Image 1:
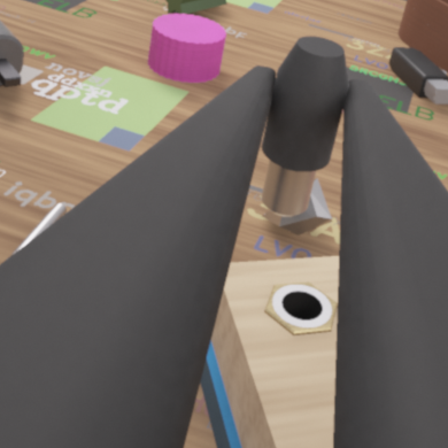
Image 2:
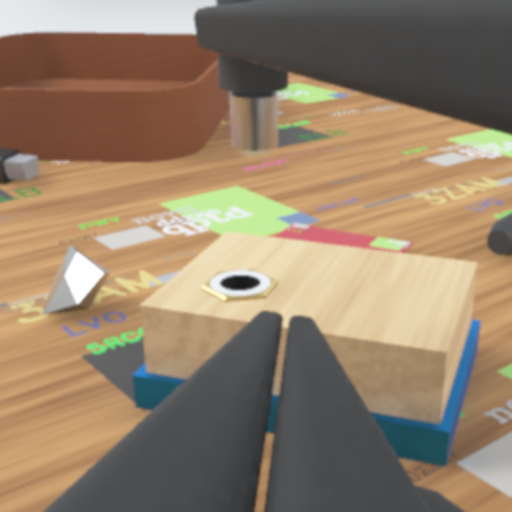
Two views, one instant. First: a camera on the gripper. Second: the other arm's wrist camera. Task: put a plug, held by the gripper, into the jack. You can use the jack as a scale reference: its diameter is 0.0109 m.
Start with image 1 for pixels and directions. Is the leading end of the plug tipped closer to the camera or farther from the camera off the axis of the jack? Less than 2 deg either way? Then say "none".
none

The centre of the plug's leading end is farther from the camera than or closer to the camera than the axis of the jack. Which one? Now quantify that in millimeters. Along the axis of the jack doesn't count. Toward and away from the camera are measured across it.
closer, 17.8 mm

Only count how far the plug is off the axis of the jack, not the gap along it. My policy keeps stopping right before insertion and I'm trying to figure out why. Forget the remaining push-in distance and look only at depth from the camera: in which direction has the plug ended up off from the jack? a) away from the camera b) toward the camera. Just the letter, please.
b
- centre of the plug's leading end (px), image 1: [283, 206]
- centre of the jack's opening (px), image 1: [302, 305]
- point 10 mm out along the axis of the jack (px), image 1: [310, 275]
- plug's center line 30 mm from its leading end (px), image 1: [311, 84]
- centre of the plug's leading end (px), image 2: [254, 151]
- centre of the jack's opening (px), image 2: [240, 282]
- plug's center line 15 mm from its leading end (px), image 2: [253, 81]
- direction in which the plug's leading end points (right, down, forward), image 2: [-0.02, 0.90, 0.44]
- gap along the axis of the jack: 40.0 mm
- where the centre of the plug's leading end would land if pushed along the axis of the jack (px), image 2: [257, 316]
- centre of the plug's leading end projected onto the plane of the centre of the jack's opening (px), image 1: [250, 345]
